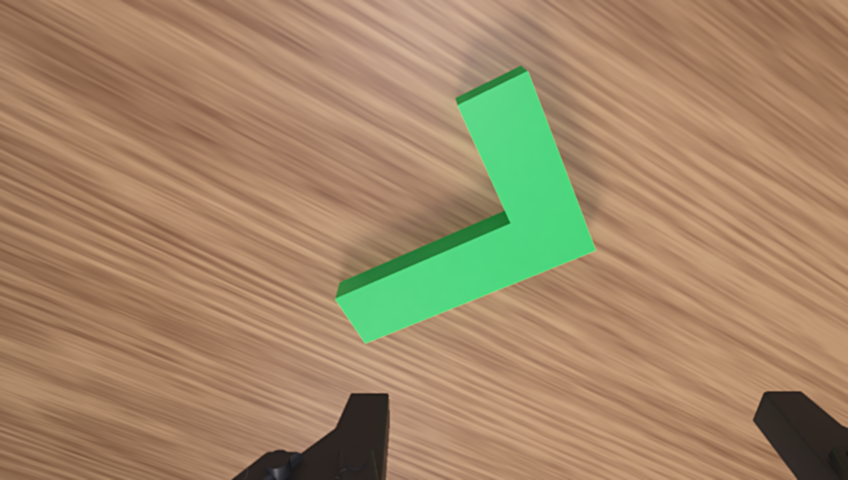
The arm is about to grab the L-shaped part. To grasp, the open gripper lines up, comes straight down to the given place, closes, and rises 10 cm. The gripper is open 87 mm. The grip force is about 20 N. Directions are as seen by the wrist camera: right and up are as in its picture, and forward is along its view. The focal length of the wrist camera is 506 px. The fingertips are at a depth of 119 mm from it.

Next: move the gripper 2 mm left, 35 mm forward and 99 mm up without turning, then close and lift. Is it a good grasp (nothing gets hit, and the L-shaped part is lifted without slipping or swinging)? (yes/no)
no

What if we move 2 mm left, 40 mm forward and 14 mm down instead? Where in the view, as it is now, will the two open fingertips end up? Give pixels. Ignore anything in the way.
(393, 410) and (669, 409)

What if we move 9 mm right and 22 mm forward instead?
(425, 382) and (736, 380)
